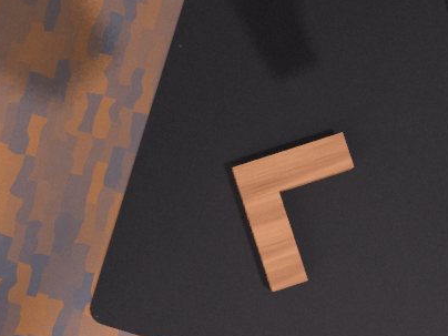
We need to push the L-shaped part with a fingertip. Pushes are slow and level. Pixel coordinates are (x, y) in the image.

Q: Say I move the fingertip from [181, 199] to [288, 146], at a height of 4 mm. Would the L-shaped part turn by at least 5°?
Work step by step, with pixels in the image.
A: In the image, it goes mostly right.
The center of mass is at [284, 201].
The push's line passes above the center of mass.
Pushing right, above the center of mass, turns it clockwise.
Answer: Yes
